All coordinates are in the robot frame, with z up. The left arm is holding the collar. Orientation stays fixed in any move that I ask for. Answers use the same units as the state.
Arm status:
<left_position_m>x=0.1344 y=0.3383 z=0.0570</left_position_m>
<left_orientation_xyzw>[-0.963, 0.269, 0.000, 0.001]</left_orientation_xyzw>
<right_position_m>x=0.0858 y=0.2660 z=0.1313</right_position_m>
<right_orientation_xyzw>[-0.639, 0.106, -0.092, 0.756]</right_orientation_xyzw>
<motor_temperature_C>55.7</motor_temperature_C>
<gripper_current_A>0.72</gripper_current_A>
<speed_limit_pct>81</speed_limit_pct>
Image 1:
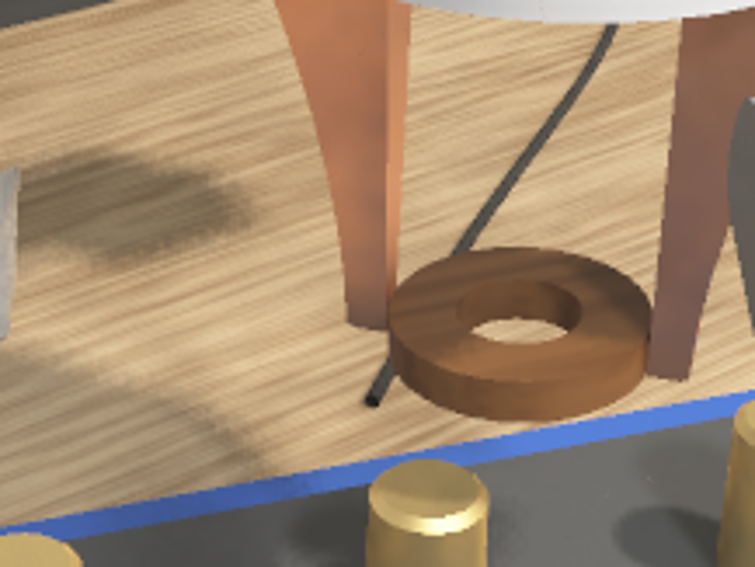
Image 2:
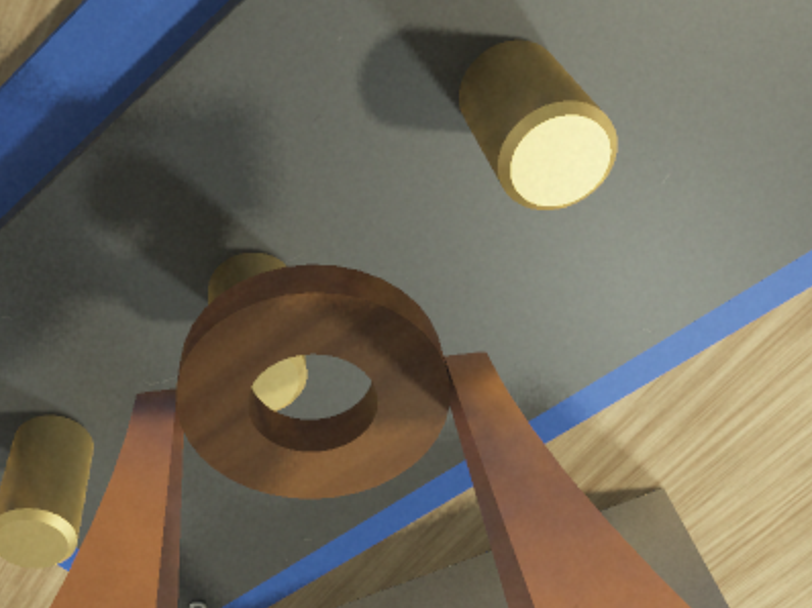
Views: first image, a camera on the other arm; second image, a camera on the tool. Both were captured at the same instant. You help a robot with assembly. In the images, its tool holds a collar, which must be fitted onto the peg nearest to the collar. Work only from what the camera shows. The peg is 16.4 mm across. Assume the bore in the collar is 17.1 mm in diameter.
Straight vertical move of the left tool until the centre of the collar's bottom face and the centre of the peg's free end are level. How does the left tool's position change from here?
x=0.0000 y=0.0000 z=-0.0157
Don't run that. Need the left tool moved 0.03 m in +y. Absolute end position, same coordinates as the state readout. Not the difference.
x=0.1344 y=0.3683 z=0.0570
